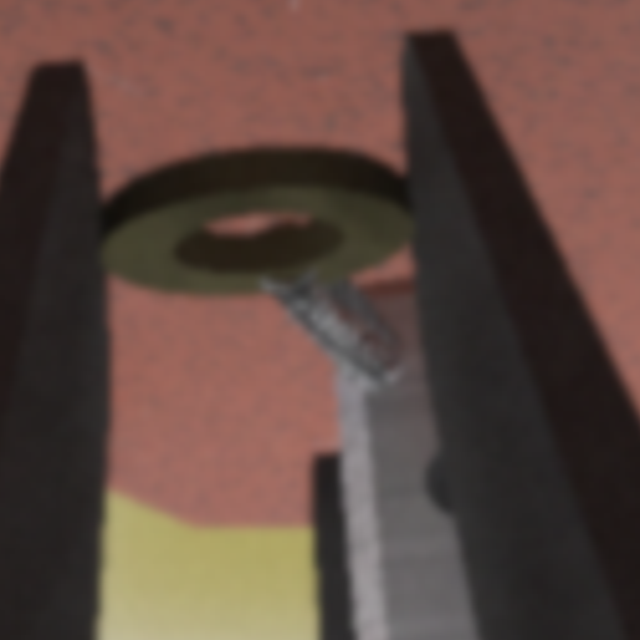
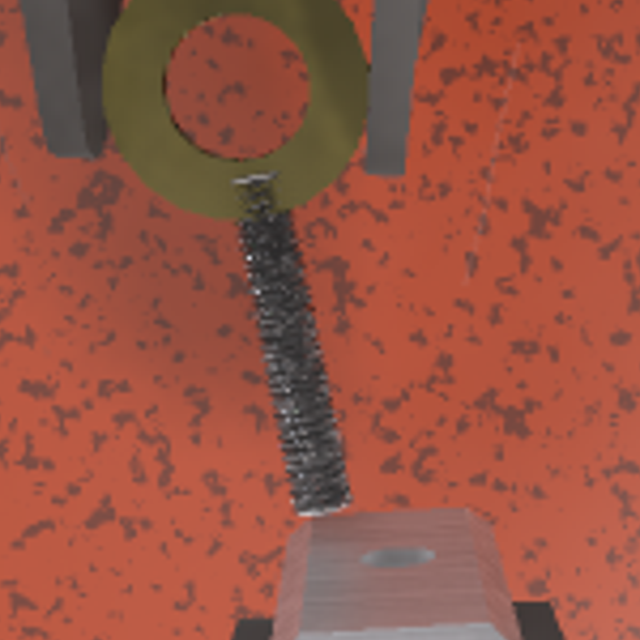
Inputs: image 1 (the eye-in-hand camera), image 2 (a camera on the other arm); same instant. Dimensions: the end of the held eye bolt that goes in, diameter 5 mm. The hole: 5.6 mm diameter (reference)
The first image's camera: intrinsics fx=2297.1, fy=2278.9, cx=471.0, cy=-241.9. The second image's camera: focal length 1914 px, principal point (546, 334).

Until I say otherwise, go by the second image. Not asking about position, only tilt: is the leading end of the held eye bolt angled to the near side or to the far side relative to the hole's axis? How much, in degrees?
1° to the far side
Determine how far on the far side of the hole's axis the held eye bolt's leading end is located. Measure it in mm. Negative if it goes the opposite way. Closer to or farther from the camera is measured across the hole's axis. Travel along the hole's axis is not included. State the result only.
10
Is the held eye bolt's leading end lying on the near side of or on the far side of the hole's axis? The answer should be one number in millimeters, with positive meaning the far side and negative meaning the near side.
10
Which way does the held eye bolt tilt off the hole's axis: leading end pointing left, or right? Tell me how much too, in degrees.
8° right
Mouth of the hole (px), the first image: (461, 479)
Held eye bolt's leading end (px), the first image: (373, 357)
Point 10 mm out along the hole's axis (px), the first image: (454, 444)
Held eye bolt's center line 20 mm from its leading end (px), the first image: (308, 282)
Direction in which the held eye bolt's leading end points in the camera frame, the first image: [0.18, 0.48, 0.85]
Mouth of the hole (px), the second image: (397, 557)
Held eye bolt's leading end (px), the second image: (323, 507)
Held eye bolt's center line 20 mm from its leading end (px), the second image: (272, 257)
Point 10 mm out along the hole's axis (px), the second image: (391, 423)
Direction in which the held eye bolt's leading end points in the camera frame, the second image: [0.18, 0.97, 0.17]
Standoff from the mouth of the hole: 2 mm
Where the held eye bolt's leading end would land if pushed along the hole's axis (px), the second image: (324, 530)
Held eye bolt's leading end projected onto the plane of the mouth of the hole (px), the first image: (375, 364)
